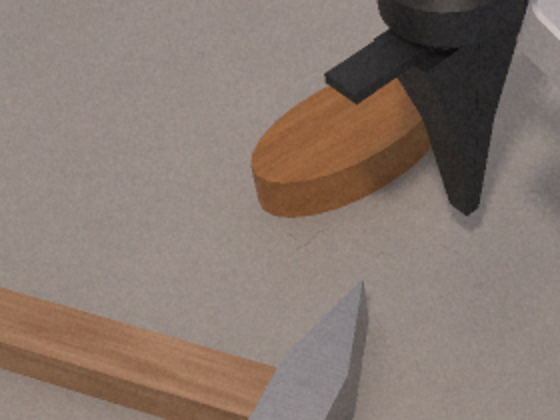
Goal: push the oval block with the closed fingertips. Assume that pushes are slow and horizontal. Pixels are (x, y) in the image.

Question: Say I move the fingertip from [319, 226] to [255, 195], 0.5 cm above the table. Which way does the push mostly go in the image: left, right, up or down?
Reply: left

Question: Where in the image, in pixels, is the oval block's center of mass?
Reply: [351, 138]

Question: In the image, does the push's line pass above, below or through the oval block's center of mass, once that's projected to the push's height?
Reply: Below it

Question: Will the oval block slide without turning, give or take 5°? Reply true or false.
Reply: false
